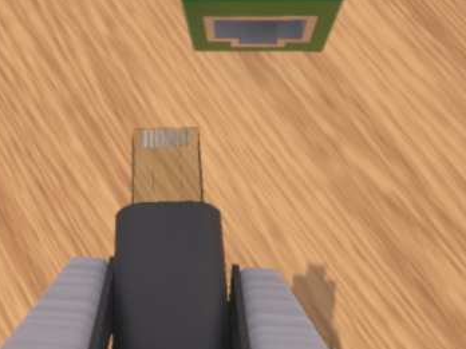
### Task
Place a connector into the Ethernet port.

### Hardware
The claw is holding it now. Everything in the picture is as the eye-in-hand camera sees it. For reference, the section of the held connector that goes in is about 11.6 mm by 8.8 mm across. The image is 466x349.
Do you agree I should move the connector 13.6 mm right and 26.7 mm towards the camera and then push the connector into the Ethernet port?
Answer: Not yet. Tilt the connector's tail end 5.5° left and 20.2° away from the camera, pivoting on its tip. Turn it 6.7° counterclockwise, as seen from its tail end. Then make that move, and push it straight in.
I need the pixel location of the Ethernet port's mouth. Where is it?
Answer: [258, 29]
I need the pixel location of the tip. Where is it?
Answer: [165, 136]
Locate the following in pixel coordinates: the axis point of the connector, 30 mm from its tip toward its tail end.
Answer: [170, 310]
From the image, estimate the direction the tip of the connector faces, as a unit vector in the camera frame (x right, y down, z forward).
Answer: [-0.01, -0.82, 0.57]
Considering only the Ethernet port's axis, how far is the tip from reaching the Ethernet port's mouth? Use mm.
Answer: 10.4 mm
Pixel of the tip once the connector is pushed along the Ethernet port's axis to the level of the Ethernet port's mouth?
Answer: [168, 80]
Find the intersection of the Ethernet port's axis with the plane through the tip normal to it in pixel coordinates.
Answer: [257, 104]
